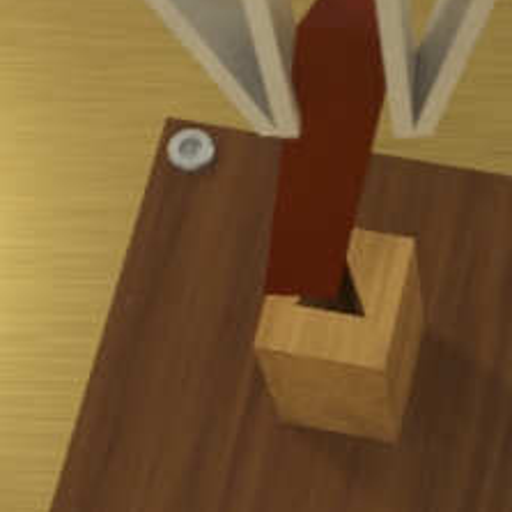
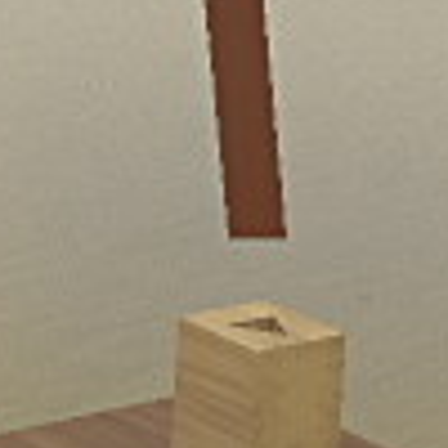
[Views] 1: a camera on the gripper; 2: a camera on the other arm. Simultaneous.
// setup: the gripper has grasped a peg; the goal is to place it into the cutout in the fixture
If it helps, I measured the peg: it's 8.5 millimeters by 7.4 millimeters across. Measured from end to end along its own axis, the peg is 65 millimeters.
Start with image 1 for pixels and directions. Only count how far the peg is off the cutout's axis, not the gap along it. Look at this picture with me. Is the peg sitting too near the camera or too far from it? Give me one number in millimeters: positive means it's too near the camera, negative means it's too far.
+2.6 mm
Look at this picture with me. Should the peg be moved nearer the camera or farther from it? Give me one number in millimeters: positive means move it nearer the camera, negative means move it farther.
-2.6 mm
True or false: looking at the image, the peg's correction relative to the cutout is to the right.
True
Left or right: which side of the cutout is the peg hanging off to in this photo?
left
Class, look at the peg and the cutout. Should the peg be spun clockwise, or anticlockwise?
clockwise
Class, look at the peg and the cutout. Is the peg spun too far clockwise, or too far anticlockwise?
anticlockwise
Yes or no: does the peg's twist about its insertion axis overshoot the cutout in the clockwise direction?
No
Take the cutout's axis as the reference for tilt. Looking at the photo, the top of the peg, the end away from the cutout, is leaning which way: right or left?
right
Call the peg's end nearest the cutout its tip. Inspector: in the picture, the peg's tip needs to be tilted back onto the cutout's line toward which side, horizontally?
Right
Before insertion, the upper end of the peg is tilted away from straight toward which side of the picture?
Right
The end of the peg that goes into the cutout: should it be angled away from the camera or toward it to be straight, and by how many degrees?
Toward the camera, 5.5°
